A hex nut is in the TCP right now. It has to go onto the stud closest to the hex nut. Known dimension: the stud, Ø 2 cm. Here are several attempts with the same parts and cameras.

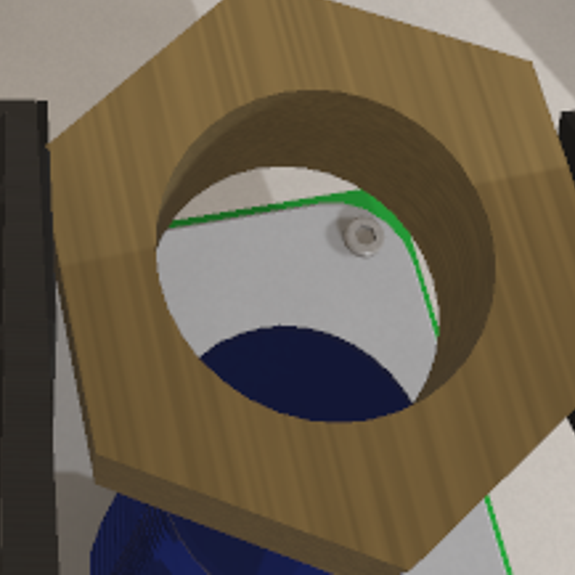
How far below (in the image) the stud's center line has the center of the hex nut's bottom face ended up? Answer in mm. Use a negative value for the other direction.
-10.2

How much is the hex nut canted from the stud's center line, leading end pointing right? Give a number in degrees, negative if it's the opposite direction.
3

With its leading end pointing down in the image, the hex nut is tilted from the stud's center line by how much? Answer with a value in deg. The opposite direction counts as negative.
-2

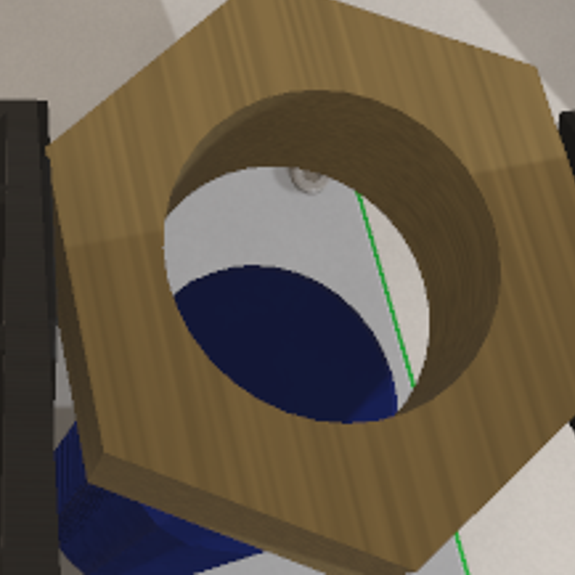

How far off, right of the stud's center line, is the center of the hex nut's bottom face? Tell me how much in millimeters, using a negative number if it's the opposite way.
0.9

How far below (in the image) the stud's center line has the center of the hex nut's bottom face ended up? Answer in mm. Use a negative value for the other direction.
-5.7

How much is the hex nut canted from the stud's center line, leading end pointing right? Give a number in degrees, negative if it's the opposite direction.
3

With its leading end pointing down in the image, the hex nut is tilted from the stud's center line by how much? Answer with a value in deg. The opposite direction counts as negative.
0
